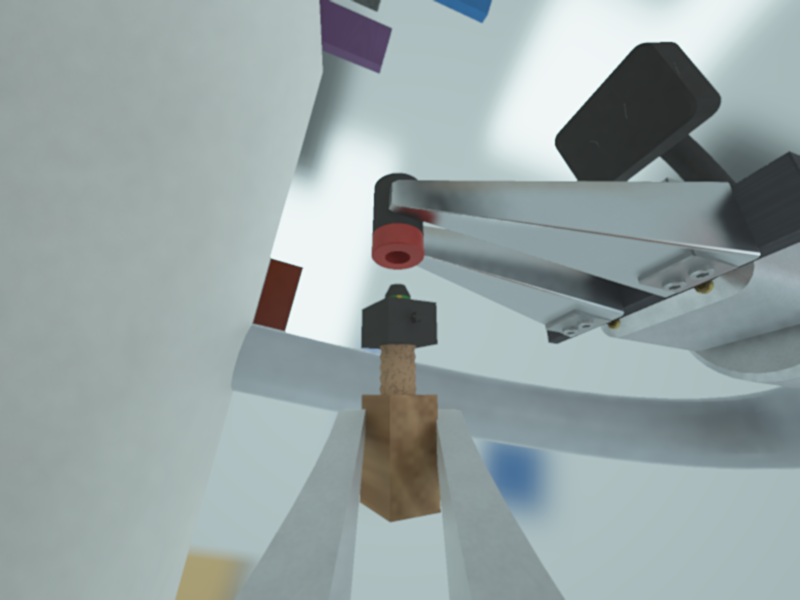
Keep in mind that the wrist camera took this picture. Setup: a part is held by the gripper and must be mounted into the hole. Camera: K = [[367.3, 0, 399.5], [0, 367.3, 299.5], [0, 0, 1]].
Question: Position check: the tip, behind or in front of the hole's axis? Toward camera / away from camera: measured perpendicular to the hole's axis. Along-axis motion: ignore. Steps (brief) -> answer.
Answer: Tip at [397, 285], hole at [397, 257]
Gap along the axis ≈ 11.9 mm
Pushed straight in, it lands at [397, 244]
Its miss has a component of 13.0 px toward the viewer
Scale that way ≈ 1.97 px/mm
Offset = 13.0 / 1.97 = 6.6 mm
Answer: In front
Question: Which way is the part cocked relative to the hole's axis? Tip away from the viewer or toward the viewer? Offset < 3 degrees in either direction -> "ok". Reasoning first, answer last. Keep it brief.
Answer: If it were straight, the part would be seen about 64° from end-on
It's seen about 74° from end-on
Its tail end leans 74 - 64 = 10° away from the viewer, so its tip points toward the viewer
Answer: Toward
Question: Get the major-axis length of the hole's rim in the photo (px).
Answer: 26 px
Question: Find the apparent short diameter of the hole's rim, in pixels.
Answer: 13 px
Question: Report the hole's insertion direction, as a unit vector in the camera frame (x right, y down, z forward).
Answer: [0.00, -0.91, 0.41]
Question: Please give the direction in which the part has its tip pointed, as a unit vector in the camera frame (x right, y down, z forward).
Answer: [-0.01, -0.97, 0.24]
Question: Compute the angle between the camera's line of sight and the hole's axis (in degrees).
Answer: 59 degrees
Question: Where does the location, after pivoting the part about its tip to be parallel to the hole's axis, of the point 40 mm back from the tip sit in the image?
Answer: [397, 461]
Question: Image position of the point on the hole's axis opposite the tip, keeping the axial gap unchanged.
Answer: [397, 296]
